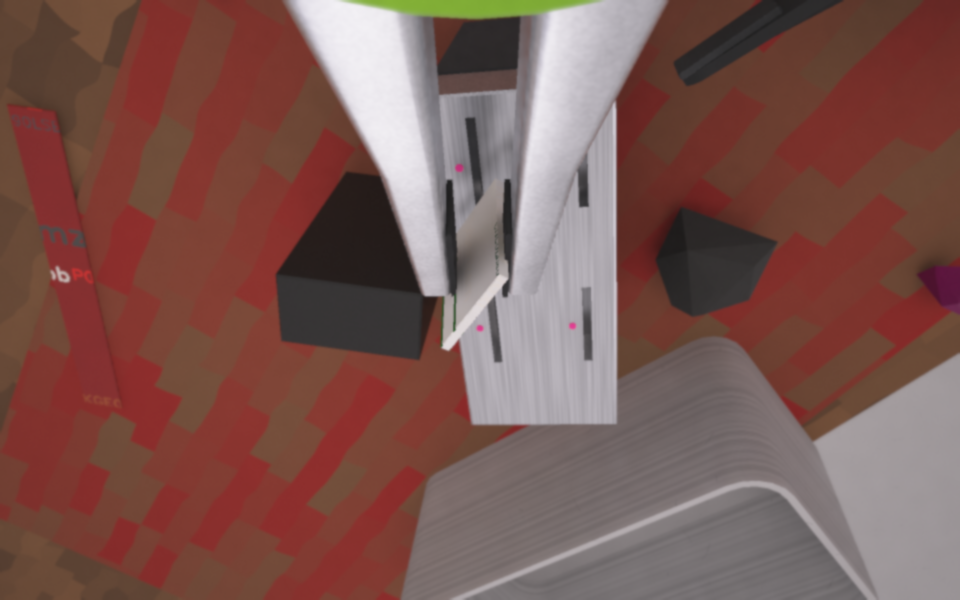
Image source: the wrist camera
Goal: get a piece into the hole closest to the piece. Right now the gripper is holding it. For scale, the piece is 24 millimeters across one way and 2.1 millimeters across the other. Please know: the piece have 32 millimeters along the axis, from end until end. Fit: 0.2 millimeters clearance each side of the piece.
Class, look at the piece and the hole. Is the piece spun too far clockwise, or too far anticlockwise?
clockwise
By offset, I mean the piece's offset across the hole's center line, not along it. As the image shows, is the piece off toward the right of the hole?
Yes
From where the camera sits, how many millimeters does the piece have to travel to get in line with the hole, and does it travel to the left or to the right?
3 mm, to the left
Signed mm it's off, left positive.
-3 mm
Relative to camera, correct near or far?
Near
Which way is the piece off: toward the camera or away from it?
Away from the camera, 7 mm.
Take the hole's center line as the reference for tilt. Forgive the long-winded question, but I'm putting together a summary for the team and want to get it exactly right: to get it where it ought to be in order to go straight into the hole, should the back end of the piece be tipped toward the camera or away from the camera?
Toward
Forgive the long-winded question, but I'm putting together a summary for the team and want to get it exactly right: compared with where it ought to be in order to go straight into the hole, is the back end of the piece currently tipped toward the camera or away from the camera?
Away
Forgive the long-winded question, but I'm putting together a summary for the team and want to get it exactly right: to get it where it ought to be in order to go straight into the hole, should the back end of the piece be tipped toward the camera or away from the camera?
Toward
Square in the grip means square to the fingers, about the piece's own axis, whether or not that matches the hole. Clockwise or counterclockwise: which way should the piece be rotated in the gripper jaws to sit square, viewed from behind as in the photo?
Counterclockwise
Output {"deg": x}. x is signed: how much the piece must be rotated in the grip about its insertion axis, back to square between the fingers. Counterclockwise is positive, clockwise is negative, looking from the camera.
{"deg": 30}
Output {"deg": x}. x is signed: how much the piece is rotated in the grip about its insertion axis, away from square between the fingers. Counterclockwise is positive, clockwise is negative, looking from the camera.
{"deg": -30}
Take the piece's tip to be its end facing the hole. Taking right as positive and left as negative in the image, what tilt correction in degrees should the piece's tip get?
9°
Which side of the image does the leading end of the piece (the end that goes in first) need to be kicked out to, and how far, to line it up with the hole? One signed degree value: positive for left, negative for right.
-9°
